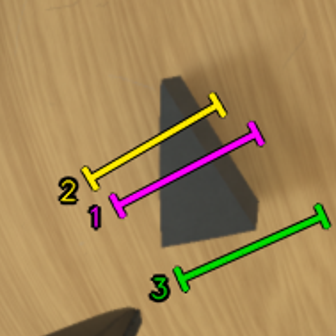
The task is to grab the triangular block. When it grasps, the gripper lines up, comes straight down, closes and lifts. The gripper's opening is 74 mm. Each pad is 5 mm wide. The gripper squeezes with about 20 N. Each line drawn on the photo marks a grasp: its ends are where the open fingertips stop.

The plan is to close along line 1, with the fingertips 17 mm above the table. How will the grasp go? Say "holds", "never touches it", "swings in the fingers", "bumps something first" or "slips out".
holds
